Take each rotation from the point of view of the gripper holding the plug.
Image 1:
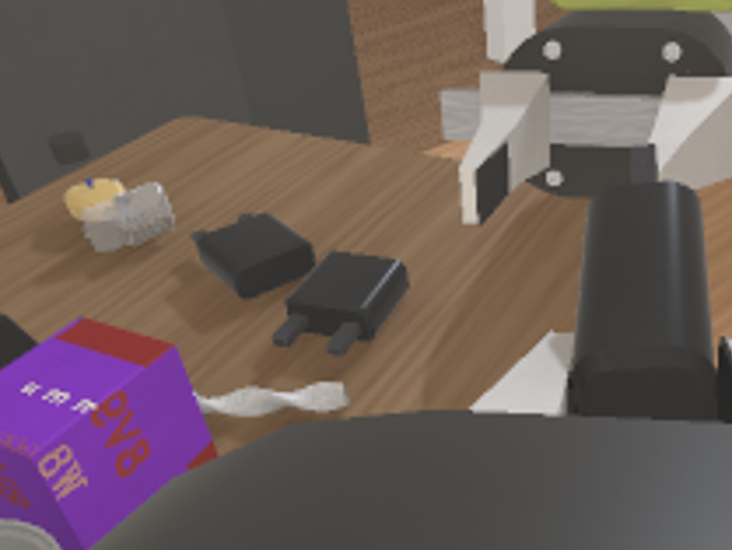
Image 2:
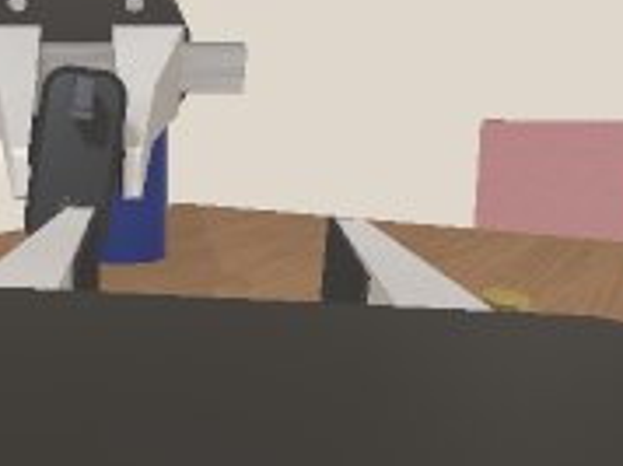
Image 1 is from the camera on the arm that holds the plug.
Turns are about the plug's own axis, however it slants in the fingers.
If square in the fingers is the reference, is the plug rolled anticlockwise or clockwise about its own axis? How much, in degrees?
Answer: anticlockwise, 8 degrees

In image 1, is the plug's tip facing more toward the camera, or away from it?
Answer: away
